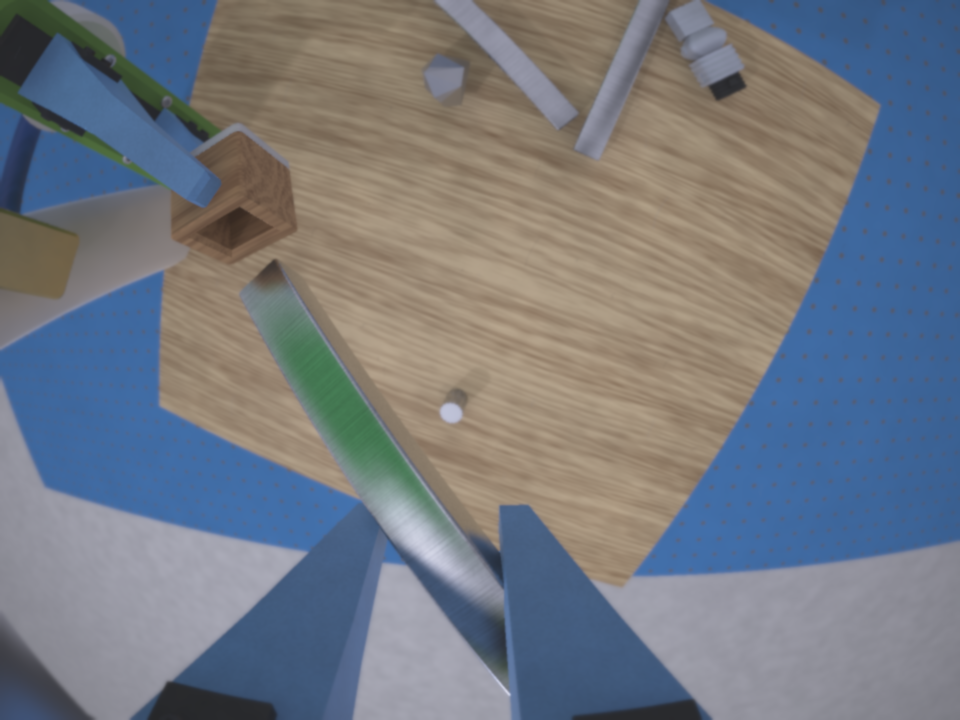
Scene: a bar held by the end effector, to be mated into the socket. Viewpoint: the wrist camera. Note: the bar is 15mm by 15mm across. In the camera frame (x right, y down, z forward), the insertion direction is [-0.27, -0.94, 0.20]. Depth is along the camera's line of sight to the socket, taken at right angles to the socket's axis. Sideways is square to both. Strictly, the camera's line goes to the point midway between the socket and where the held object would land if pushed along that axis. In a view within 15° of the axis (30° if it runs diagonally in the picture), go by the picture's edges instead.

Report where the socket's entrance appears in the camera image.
(235, 233)
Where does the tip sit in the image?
(271, 285)
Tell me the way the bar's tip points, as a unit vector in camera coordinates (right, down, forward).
[-0.60, -0.73, 0.33]
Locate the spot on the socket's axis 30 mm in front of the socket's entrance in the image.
(247, 338)
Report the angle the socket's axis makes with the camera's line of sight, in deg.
59°
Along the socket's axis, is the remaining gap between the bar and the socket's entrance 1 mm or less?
no
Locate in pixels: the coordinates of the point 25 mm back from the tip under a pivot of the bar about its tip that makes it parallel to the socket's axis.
(285, 369)
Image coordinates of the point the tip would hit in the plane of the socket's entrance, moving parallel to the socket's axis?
(266, 252)
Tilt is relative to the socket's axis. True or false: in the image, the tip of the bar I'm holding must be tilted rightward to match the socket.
True
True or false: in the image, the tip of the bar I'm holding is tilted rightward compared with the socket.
False
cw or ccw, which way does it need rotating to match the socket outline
ccw
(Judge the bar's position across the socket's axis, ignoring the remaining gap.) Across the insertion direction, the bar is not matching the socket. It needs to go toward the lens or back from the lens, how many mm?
Toward the lens, 13 mm.
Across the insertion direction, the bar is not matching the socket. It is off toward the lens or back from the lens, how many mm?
Back from the lens, 13 mm.
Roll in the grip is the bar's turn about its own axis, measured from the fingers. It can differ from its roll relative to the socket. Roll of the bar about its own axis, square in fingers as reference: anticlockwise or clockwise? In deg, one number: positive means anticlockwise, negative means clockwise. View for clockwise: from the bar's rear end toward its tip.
18
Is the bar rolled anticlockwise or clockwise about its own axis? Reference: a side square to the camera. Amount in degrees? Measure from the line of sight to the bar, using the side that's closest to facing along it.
anticlockwise, 18°
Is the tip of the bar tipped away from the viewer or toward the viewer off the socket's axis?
away
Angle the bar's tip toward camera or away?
toward
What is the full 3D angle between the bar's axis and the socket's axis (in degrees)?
24°
